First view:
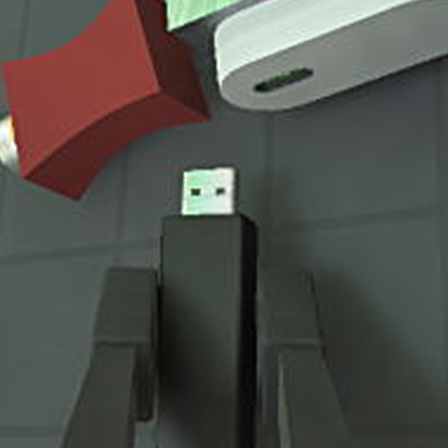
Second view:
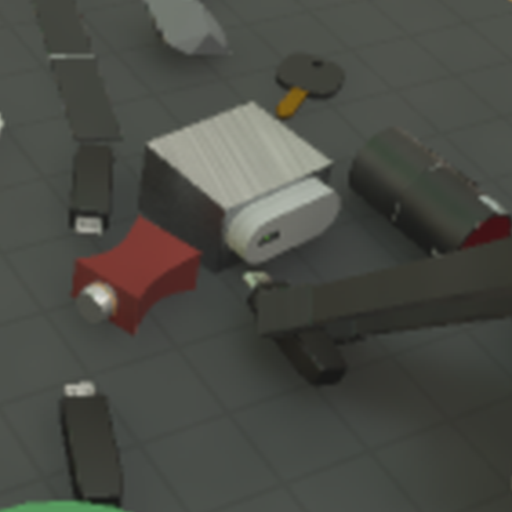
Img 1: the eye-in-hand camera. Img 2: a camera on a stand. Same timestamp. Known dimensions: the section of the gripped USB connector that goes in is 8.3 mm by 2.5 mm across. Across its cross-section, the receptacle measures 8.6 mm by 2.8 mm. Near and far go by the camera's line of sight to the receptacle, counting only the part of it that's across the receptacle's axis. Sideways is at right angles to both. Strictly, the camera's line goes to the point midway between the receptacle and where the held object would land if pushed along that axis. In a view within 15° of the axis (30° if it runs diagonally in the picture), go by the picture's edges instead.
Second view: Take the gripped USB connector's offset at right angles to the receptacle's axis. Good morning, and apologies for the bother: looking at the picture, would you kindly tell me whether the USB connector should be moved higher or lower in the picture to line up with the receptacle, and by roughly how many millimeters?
Higher, by 11.2 mm

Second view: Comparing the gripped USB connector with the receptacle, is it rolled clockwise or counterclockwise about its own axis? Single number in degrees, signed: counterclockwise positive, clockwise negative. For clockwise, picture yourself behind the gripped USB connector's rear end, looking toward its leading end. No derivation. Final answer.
-16

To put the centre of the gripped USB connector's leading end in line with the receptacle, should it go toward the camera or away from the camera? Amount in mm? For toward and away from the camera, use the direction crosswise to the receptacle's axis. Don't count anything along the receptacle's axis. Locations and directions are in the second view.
Away, 8.7 mm

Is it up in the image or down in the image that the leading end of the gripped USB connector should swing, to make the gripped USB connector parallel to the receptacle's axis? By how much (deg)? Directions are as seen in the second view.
Down, 10°

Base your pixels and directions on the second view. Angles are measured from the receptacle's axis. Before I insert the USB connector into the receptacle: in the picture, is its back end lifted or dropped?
Dropped

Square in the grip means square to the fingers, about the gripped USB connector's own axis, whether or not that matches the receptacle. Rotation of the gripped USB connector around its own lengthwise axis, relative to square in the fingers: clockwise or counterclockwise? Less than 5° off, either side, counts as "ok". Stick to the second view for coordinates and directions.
Counterclockwise

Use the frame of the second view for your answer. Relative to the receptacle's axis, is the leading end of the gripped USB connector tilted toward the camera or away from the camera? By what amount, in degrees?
Away, 4°
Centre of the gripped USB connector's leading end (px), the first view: (211,171)
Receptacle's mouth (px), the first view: (283,80)
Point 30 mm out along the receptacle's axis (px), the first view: (311,287)
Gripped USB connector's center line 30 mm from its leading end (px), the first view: (205,390)
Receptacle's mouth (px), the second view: (268,238)
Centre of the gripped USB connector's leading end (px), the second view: (254,275)
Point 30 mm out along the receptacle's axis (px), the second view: (337,295)
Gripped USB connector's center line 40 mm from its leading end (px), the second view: (326,371)
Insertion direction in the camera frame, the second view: [-0.65, -0.52, 0.55]
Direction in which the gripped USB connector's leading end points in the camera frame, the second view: [-0.50, -0.62, 0.61]
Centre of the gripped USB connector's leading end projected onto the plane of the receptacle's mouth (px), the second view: (233,257)
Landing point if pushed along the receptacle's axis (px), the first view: (205,113)

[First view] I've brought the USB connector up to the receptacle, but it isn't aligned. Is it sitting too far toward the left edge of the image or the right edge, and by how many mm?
The left edge, 11.7 mm

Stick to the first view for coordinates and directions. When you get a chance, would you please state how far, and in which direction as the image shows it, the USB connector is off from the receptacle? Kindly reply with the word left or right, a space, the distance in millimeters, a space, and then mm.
left 11.7 mm
